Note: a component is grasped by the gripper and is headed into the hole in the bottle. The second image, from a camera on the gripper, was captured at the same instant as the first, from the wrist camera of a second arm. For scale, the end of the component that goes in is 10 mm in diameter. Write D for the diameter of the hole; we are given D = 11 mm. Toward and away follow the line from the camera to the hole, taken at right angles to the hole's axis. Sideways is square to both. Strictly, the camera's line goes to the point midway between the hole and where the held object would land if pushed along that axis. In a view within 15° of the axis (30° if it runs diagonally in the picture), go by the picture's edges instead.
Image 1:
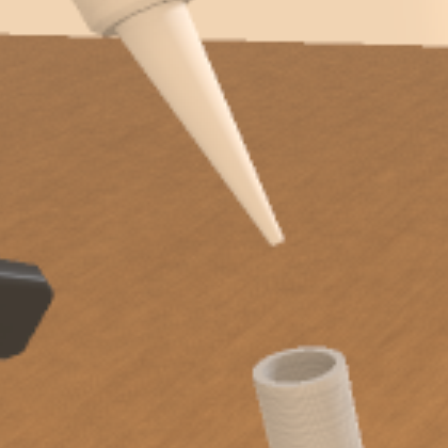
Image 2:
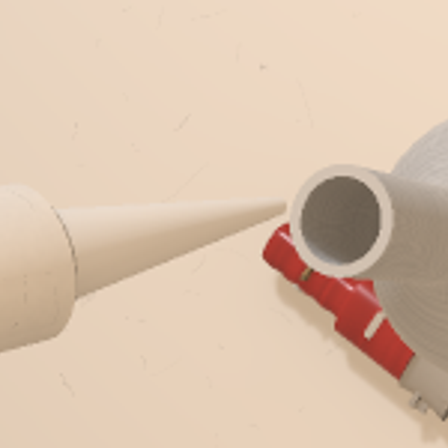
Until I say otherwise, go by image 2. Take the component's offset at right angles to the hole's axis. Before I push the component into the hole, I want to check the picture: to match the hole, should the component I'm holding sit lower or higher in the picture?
lower
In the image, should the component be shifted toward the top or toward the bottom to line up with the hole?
Toward the bottom
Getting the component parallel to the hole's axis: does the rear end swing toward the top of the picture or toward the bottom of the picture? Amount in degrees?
16° up
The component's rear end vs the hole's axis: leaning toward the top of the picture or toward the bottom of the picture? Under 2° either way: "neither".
down
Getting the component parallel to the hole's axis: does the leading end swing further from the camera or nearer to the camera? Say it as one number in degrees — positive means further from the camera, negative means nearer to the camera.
19
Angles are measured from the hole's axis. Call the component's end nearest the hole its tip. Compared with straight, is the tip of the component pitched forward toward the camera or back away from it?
The tip is pitched forward toward the camera.
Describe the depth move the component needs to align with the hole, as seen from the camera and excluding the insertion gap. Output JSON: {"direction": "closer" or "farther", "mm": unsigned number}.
{"direction": "farther", "mm": 1.5}
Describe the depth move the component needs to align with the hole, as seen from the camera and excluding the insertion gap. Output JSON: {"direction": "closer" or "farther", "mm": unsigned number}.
{"direction": "farther", "mm": 1.5}
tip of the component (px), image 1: [277, 243]
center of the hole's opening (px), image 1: [299, 366]
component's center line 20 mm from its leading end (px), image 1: [203, 110]
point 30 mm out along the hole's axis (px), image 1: [257, 175]
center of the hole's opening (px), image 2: [340, 220]
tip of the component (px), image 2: [280, 205]
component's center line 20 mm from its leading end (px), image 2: [142, 236]
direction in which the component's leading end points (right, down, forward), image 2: [0.74, -0.27, 0.62]
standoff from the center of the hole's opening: 2.03 cm
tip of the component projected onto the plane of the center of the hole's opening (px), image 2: [352, 217]
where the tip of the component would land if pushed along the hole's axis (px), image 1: [305, 369]
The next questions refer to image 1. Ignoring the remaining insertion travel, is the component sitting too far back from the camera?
No.
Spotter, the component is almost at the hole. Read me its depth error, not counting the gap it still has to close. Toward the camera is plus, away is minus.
+1.4 mm
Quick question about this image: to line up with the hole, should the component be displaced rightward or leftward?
It should be displaced leftward.
